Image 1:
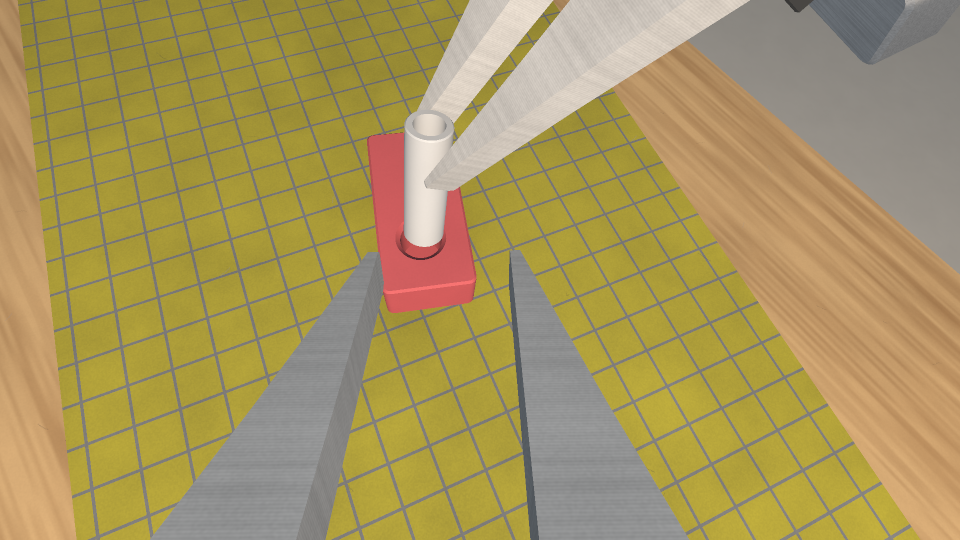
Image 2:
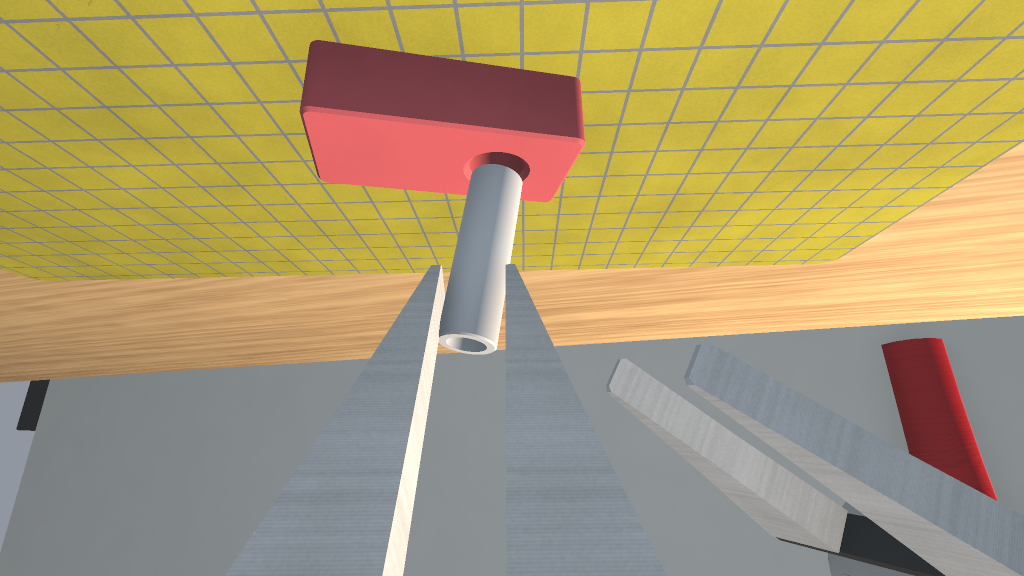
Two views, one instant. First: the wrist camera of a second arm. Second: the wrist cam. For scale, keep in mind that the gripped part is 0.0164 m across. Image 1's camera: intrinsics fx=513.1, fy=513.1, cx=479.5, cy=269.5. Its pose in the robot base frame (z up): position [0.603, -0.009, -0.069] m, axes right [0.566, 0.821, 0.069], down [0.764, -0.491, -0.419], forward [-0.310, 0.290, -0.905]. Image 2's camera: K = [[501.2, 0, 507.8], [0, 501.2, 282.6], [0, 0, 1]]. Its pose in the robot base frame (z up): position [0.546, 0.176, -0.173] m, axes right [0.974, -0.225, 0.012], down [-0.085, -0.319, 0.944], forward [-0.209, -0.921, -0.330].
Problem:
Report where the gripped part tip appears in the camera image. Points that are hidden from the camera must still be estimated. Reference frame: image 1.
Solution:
[423, 231]
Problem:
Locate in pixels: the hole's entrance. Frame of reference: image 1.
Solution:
[420, 237]
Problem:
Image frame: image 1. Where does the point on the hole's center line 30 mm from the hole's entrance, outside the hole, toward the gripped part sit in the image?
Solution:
[418, 198]
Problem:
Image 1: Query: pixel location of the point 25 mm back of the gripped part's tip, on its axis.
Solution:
[426, 188]
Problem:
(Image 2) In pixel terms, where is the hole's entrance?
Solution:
[496, 171]
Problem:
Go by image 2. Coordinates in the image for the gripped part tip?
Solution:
[496, 181]
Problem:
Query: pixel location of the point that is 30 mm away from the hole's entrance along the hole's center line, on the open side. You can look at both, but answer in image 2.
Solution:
[497, 257]
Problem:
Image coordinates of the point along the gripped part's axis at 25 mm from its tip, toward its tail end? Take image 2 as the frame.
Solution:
[484, 249]
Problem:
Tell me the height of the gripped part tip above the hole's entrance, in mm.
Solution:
4.5
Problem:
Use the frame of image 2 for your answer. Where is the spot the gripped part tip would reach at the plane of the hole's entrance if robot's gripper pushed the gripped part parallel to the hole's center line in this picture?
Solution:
[496, 168]
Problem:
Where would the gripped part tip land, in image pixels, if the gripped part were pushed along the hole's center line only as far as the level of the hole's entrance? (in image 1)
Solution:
[424, 236]
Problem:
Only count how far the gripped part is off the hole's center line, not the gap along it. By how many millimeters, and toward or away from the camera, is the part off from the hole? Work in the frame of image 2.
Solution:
1.4 mm toward the camera.
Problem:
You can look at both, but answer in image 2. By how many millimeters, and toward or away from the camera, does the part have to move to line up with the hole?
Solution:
1.4 mm away from the camera.
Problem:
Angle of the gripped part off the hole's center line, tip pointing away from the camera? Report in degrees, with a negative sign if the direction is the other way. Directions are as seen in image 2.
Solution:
7
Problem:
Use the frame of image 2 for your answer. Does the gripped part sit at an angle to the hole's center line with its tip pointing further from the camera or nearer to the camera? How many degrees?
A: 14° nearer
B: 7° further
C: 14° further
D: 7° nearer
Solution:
B
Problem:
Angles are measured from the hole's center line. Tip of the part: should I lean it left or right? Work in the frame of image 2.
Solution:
Left.
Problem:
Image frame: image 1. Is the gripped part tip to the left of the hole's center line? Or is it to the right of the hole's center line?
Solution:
right
